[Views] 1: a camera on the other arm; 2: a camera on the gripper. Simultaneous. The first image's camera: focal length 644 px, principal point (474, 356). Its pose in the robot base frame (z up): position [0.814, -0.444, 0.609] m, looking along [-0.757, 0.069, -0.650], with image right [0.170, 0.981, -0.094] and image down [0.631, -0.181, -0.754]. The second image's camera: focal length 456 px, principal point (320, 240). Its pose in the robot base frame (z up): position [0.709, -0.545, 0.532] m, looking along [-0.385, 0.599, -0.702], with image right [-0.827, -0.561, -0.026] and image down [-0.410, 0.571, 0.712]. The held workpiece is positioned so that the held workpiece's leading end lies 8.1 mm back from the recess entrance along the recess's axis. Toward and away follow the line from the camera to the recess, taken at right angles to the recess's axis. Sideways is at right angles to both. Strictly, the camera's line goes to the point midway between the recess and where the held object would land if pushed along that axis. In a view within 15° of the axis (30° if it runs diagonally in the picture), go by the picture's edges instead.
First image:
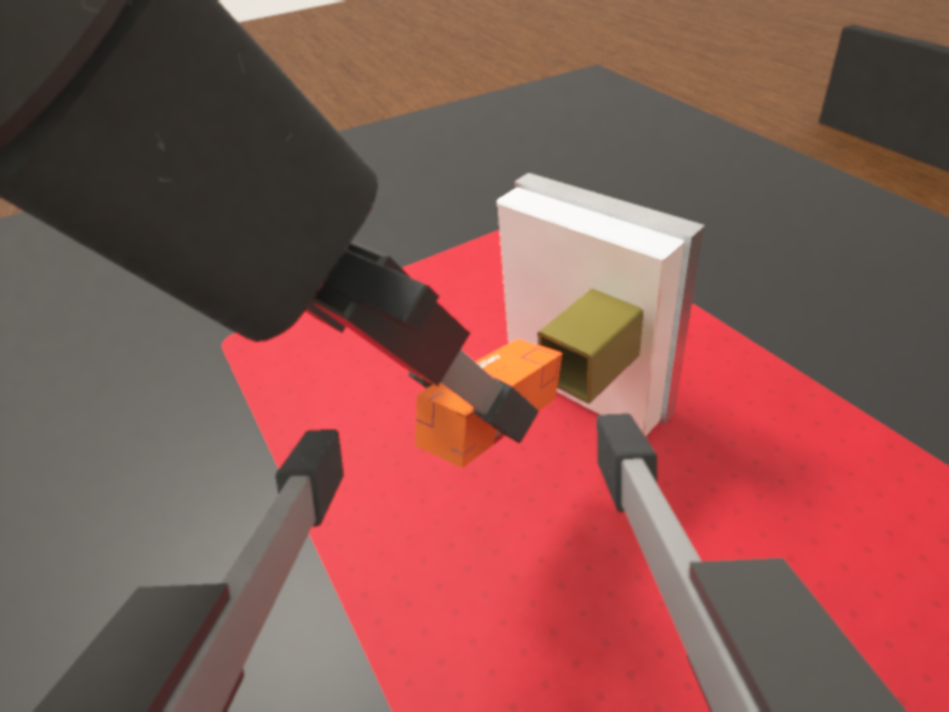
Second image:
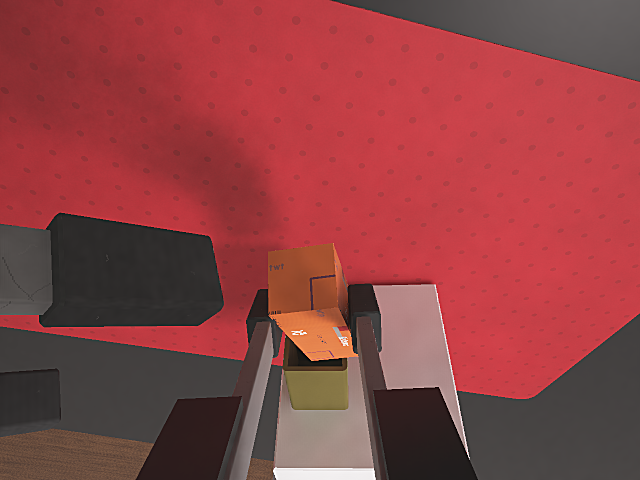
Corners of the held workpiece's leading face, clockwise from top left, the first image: (517, 338), (561, 353), (555, 399), (513, 382)
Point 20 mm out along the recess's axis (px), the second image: (312, 318)
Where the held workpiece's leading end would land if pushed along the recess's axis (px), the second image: (334, 343)
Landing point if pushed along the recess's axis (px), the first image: (547, 359)
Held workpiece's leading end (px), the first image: (536, 368)
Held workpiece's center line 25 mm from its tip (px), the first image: (506, 388)
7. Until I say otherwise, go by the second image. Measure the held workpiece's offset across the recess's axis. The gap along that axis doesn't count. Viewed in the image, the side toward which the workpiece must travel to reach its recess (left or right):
Left
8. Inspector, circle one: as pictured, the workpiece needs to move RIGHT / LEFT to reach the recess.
Left
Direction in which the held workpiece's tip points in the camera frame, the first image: [0.58, -0.31, 0.75]
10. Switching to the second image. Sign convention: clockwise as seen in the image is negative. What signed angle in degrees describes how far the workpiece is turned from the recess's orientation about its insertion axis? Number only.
3
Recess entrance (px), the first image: (564, 368)
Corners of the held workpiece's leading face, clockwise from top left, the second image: (309, 313), (356, 307), (360, 356), (311, 360)
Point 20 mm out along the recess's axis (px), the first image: (535, 393)
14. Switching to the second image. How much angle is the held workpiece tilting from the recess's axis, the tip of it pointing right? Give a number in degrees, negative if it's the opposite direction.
8
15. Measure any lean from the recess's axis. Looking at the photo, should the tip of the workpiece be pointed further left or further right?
It should be pointed further left.
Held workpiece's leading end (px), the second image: (334, 333)
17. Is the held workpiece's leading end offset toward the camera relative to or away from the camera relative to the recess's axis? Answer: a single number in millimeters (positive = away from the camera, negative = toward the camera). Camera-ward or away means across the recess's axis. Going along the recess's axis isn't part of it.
-1
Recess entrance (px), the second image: (315, 342)
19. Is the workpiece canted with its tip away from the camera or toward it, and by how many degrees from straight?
Tip away from the camera, 17°
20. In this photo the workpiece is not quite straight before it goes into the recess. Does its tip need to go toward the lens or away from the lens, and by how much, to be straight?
Toward the lens, 17°
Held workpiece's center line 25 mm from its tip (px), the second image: (325, 318)
